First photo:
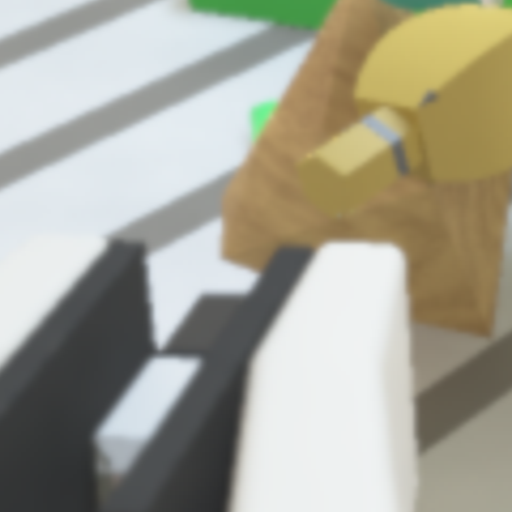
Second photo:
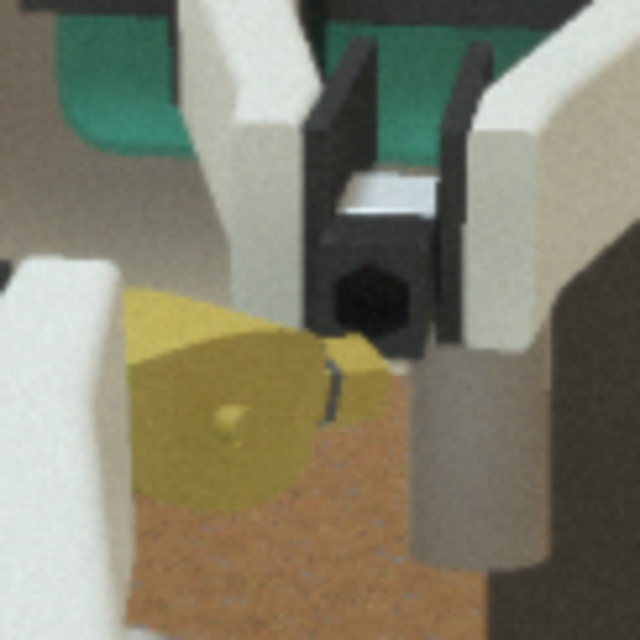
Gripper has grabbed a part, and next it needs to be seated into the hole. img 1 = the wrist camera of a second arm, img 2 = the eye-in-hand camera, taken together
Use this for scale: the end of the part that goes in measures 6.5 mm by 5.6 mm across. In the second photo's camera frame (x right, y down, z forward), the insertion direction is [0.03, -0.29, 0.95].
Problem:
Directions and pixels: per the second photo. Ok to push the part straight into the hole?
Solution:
No. Swing the part's rear end 33 degrees right and 3 degrees to the far side, pivoting on its leading end. Turn it 6 degrees counterclockwise, as seen from its rear end. Shift the part 0.1 cm left and 0.3 cm to the far side. Then guide it straight in.
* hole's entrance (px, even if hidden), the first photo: [263, 353]
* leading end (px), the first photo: [324, 187]
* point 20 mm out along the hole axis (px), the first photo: [328, 249]
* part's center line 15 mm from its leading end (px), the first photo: [441, 106]
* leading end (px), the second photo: [356, 381]
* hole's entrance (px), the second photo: [371, 302]
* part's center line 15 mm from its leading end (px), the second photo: [216, 395]
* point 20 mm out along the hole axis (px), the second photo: [342, 384]
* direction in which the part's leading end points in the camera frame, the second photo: [0.52, -0.03, 0.85]
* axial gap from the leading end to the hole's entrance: 2.7 cm
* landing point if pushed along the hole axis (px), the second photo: [394, 271]
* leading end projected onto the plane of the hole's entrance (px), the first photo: [235, 319]
